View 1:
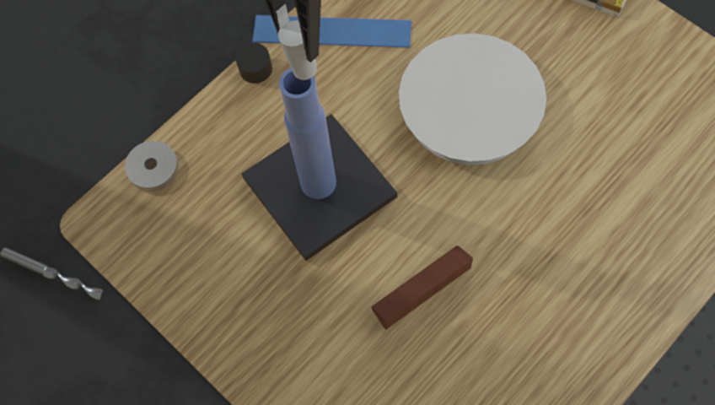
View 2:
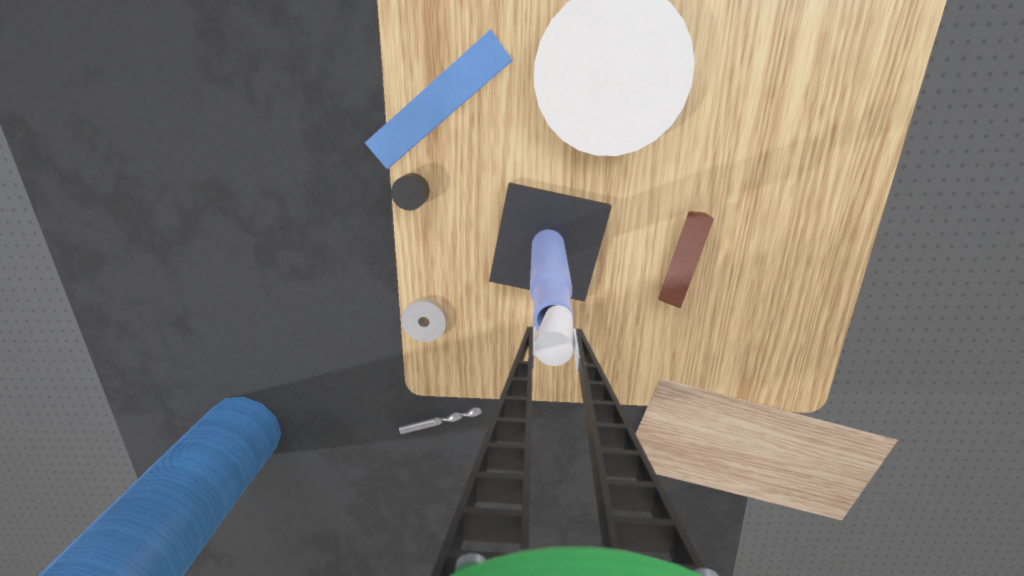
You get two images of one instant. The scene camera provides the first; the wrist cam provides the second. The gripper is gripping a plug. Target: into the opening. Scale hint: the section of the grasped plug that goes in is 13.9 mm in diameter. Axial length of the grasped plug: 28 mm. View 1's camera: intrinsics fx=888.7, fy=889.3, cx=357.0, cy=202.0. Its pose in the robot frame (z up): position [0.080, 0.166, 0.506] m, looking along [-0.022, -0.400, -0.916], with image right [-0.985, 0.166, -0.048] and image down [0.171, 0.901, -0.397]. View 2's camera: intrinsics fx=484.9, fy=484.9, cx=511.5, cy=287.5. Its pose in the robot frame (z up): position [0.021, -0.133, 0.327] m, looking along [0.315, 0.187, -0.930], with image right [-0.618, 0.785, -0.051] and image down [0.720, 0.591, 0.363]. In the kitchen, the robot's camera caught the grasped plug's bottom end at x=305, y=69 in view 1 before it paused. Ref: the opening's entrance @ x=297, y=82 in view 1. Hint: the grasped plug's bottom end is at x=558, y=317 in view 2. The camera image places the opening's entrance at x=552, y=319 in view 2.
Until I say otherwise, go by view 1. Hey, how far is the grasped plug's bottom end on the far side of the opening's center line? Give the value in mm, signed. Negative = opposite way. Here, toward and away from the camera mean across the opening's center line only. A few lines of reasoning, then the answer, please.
View 1: tip at x=305, y=69, opening at x=297, y=82
View 2: tip at x=558, y=317, opening at x=552, y=319
Let g be the gap along the axis, d the offset away from view 1's camera, and s the offset to the right in view 1
s ≈ 5.0 mm
In view 1 it looks 5.1 mm out along the axis: 0.53 g + 0.85 d - 0.01 s = 5.1
In view 2 it looks -0.6 mm out along the axis: 0.42 g - 0.6 d - 0.68 s = -0.6
Solving: g = 8.1 mm, d = 1.0 mm
So: 1.0

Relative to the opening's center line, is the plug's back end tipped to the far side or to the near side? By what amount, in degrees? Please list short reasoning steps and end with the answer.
Tip at x=305, y=69
20 mm back along its center line: x=297, y=44
If it were straight, that would be at x=300, y=47
The difference has a component of 3.2 px to the far side
At about 1.8 px/mm, that's 3.2 / 1.8 = 1.8 mm
Its back end leans asin(1.8 / 20) = 5° that way, so its tip points to the near side
So: Far side, 5°

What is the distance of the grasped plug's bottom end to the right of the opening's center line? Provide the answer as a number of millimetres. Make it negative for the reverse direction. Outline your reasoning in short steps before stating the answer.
Tip at x=305, y=69, opening at x=297, y=82
Gap along the axis ≈ 8.1 mm
Pushed straight in, it lands at x=306, y=78
Its miss has a component of 10.1 px right
Scale that way ≈ 2.01 px/mm
Offset = 10.1 / 2.01 = 5.0 mm
So: 5.0
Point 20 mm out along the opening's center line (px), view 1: x=292, y=60
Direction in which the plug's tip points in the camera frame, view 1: [0.13, 0.46, 0.88]
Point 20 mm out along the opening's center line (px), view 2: x=554, y=339
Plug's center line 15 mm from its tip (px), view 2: x=556, y=333
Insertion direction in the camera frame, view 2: [0.05, -0.36, 0.93]
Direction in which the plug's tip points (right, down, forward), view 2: [0.16, -0.36, 0.92]
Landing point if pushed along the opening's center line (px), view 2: x=557, y=310
